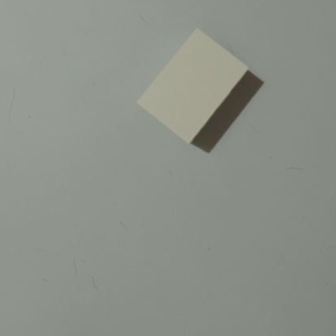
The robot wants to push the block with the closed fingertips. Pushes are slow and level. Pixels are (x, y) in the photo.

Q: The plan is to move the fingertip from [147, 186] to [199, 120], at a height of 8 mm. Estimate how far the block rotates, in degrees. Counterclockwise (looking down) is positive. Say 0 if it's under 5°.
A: 25
